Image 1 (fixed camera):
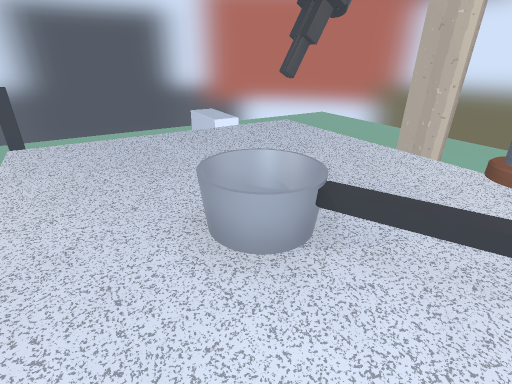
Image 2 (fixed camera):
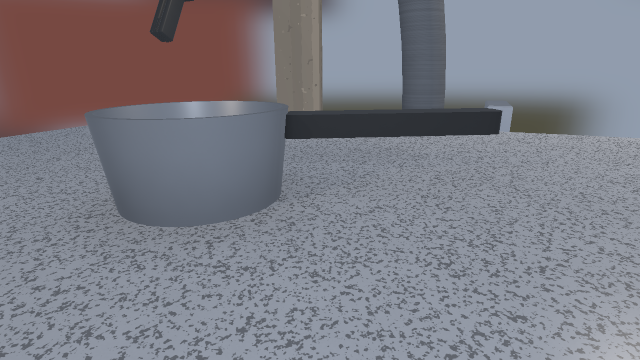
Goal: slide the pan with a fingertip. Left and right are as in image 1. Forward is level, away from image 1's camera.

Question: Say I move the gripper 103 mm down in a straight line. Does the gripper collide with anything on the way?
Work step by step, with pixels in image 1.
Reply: Path of the gripper's tip: [286, 74] to [282, 140]
Height above the table: 116 mm to 13 mm
Nothing is in the way.
Answer: No
